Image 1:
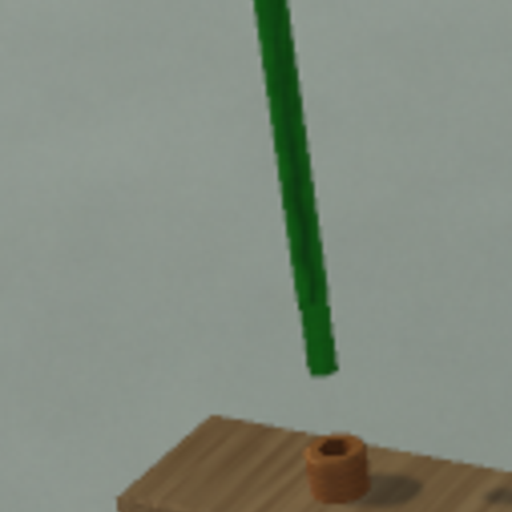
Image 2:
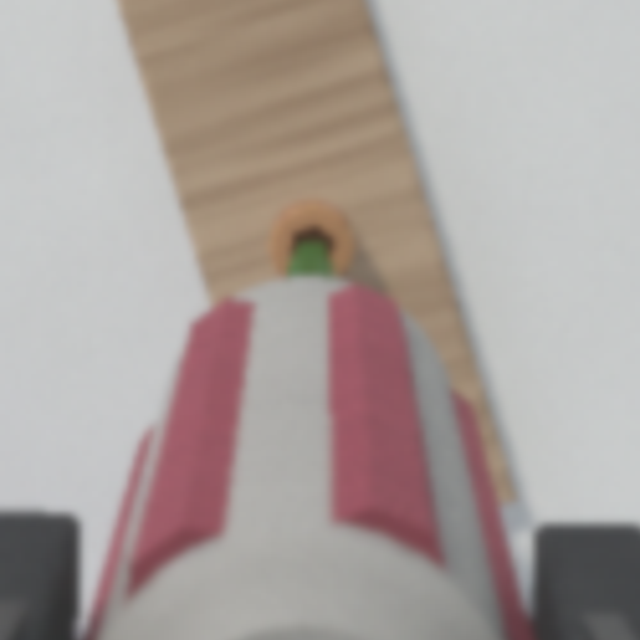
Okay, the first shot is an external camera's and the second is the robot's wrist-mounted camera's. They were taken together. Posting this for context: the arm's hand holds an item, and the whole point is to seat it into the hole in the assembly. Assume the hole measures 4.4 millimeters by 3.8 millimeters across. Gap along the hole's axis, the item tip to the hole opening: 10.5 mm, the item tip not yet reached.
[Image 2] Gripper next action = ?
Twist the item 18.0° counterclockwise, as seen from its rear end. Then push it straight in.
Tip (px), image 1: (323, 371)
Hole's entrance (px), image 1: (334, 447)
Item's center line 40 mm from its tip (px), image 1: (279, 63)
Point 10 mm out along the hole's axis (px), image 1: (324, 374)
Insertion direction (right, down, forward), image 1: [0.09, 0.91, 0.42]
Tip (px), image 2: (311, 263)
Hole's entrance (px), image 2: (312, 248)
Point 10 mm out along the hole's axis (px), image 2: (311, 263)
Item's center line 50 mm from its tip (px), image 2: (309, 361)
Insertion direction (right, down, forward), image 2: [0.01, -0.10, 1.00]
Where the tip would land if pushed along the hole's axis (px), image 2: (311, 246)
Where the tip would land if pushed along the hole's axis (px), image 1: (334, 447)
